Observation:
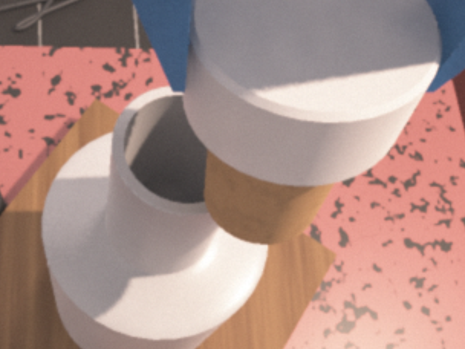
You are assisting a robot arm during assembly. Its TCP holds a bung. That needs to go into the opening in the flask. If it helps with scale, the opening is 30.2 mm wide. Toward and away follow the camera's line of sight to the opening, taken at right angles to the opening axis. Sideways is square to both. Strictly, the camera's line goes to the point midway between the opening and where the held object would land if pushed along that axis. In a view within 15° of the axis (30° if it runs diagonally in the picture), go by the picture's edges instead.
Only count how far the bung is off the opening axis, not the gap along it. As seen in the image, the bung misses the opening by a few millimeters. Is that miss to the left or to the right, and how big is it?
To the right, 22.1 mm
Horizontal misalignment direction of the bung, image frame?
right
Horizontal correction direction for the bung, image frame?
left
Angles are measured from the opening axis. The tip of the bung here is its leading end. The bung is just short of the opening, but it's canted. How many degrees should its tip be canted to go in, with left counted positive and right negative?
+10°
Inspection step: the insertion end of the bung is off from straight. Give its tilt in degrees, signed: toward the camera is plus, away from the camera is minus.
6°
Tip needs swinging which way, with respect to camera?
Away from the camera.
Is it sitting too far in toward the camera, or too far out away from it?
Too far in toward the camera
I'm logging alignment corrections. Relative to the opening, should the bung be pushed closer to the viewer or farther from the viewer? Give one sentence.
It should be pushed farther from the viewer.
